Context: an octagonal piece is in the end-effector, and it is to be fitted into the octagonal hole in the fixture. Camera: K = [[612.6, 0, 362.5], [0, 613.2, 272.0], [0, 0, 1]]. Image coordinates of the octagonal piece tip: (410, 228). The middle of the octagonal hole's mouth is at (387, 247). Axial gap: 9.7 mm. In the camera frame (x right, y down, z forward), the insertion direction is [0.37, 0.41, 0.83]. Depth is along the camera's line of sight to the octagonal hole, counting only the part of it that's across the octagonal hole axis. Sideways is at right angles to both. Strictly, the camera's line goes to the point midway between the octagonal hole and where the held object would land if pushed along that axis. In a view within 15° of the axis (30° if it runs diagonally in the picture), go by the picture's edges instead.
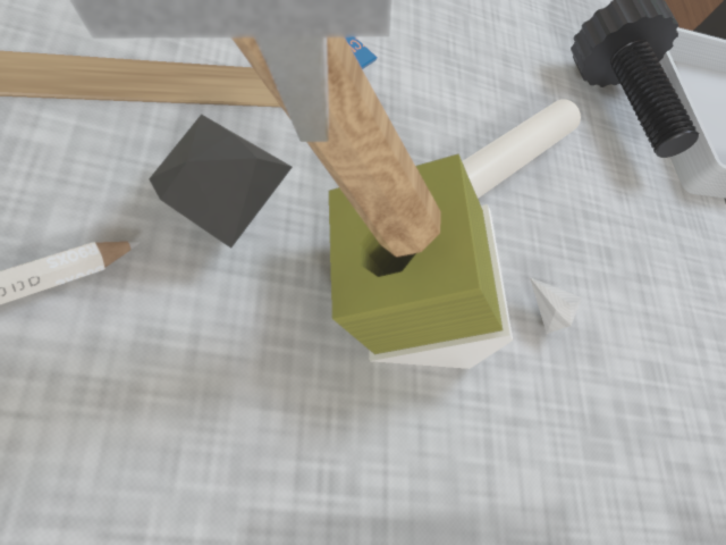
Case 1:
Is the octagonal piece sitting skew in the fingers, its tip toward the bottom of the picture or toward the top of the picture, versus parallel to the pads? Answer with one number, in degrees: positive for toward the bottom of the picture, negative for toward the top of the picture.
+15.3
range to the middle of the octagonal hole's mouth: 17.9 cm
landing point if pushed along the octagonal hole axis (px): (420, 244)
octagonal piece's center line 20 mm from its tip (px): (380, 182)
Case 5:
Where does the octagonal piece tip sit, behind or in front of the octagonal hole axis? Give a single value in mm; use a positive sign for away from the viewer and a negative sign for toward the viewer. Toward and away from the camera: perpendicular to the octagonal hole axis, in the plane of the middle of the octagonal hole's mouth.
-5.6
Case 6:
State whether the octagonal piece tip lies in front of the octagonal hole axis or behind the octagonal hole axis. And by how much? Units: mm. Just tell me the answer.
5.6 mm in front
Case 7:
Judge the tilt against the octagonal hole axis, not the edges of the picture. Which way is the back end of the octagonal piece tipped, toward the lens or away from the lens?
Away from the lens
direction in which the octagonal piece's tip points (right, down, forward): [0.42, 0.52, 0.74]
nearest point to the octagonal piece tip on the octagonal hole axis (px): (376, 232)
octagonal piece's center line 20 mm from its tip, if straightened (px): (385, 189)
